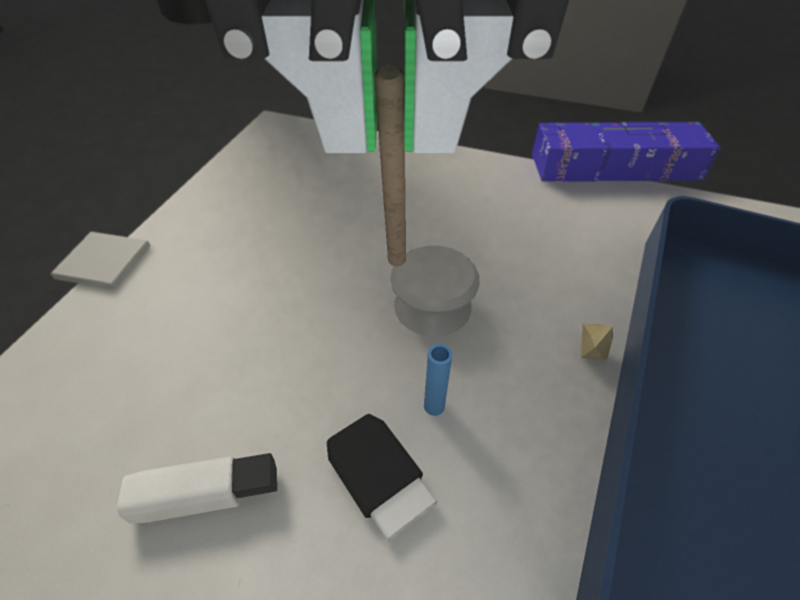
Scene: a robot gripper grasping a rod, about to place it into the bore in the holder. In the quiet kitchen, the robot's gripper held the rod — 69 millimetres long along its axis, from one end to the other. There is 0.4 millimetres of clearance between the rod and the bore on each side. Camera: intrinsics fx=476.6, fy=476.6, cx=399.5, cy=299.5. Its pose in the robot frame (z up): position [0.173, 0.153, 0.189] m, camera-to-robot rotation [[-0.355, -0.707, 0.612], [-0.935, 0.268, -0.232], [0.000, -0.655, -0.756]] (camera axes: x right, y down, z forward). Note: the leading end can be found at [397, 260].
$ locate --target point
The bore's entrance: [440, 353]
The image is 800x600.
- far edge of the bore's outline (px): [440, 346]
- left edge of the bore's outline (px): [431, 353]
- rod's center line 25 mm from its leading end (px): [395, 212]
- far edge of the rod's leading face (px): [397, 254]
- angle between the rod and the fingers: 13°
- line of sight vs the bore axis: 35°

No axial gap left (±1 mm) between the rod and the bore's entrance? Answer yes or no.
no
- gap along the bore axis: 39.8 mm
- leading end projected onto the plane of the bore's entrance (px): [397, 333]

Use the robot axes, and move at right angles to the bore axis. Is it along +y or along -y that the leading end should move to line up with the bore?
-y

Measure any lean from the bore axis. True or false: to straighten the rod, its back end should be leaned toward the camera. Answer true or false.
false

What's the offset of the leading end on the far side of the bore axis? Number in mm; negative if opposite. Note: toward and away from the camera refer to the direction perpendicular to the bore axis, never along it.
8.5

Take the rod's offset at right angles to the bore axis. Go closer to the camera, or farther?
Closer.

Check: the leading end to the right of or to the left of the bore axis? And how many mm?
left, 16.6 mm

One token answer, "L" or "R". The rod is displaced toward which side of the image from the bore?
L

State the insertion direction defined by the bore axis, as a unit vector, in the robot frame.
[0.00, 0.00, -1.00]

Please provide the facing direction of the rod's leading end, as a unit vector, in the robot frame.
[0.21, -0.10, -0.97]

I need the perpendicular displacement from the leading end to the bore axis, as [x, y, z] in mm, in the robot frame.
[-14.6, -11.6, 0.0]
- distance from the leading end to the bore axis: 18.7 mm
